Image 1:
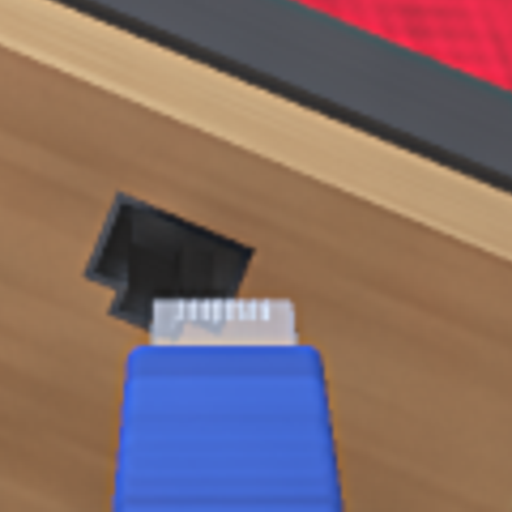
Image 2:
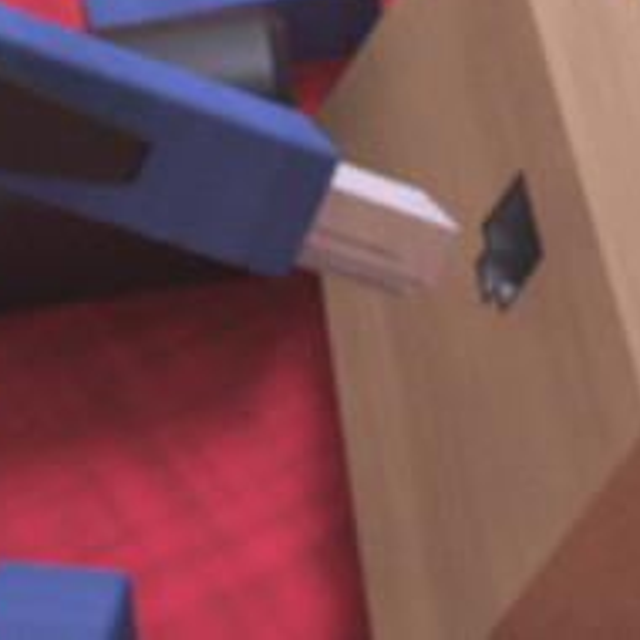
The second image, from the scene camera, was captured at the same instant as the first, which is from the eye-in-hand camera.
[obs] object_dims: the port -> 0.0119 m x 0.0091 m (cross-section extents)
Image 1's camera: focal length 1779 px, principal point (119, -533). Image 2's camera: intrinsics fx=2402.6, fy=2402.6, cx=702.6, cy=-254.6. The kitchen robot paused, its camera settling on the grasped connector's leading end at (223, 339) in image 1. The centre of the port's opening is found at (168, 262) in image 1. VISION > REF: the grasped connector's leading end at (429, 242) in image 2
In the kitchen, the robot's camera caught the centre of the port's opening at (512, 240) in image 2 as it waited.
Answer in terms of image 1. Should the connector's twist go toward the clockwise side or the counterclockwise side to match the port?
clockwise

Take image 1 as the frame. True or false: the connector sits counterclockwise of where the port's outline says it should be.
True.

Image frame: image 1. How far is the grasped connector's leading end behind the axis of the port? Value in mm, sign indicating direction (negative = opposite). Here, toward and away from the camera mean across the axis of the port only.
+2

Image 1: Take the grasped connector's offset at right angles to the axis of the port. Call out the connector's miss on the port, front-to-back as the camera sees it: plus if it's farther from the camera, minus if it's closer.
+2 mm

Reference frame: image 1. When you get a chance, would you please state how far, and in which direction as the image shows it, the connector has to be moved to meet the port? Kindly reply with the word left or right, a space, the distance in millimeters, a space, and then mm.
left 5 mm
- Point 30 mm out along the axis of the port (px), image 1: (163, 437)
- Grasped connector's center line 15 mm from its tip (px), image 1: (226, 428)
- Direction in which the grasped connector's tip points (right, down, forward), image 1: [0.05, 0.04, 1.00]
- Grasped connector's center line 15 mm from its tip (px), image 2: (295, 195)
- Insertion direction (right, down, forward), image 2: [0.81, 0.37, 0.45]
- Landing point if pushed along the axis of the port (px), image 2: (521, 272)
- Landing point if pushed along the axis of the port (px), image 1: (221, 282)
